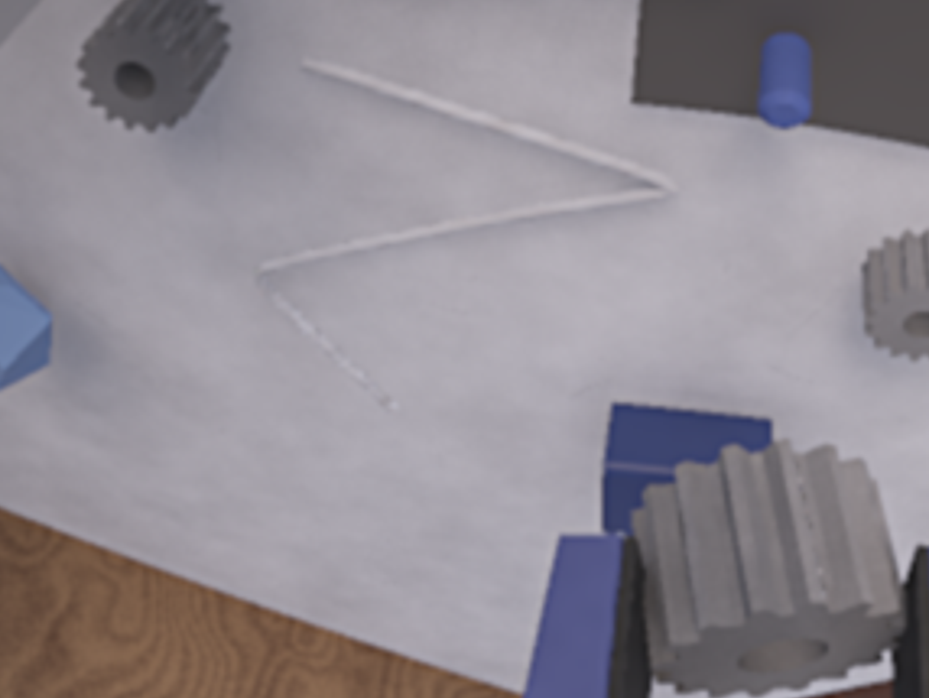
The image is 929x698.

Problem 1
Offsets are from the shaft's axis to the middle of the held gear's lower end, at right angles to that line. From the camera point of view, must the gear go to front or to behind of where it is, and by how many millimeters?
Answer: To behind, 7 mm
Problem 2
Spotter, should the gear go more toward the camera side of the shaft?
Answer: No
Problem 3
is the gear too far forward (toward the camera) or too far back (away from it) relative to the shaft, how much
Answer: too far forward, 7 mm
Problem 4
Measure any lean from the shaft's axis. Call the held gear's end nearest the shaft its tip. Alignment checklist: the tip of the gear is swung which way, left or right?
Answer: left
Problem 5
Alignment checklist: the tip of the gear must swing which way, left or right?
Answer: right
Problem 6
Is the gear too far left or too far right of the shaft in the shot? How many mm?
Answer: Left, 2 mm
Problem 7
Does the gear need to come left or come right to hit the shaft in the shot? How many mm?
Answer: Right, 2 mm
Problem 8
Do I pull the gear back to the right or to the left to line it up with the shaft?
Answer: right
